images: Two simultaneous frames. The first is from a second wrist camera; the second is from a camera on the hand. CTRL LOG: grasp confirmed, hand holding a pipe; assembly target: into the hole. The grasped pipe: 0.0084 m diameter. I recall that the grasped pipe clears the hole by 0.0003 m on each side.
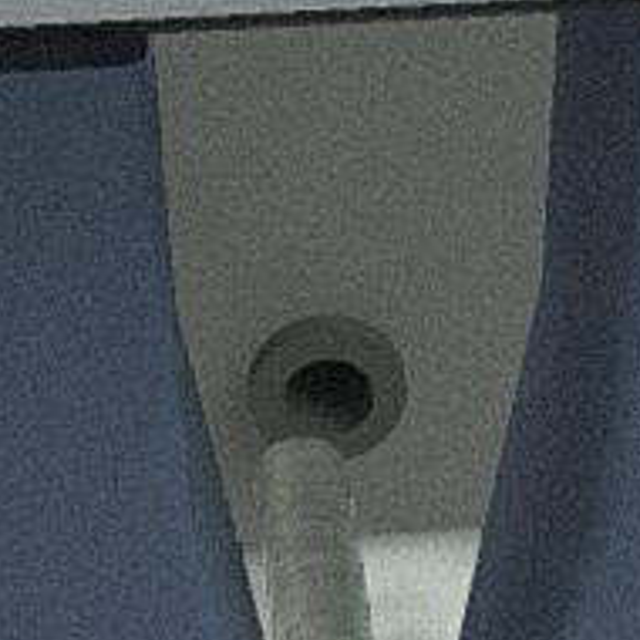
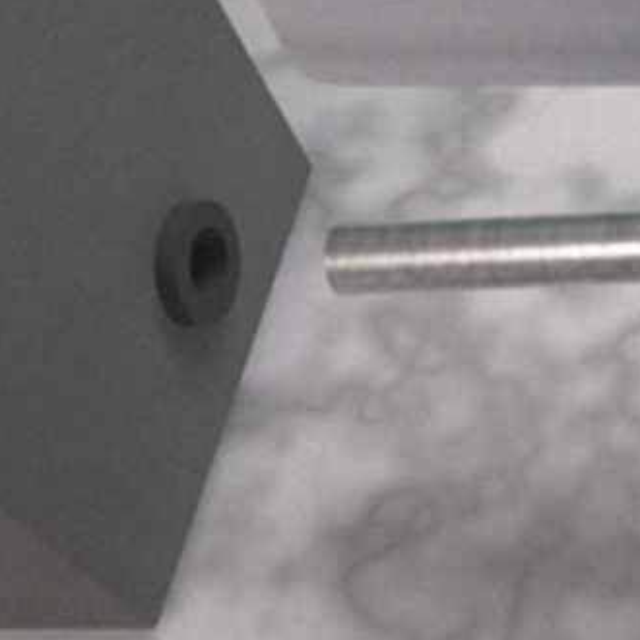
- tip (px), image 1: [301, 477]
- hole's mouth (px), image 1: [328, 398]
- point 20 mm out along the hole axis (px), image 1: [347, 536]
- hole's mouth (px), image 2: [209, 263]
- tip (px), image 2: [341, 260]
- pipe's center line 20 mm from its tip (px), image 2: [511, 252]
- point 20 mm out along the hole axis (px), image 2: [374, 263]
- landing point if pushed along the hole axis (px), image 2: [175, 260]
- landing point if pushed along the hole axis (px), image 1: [285, 345]
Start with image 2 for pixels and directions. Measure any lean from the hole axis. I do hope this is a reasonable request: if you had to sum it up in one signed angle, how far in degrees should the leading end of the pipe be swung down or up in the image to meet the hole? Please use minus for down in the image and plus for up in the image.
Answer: +2°
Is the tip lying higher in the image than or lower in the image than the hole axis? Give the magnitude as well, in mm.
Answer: 0.4 mm higher
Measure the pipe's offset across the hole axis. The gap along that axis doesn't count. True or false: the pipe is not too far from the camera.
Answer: True
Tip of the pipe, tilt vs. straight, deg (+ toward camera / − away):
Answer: -3°
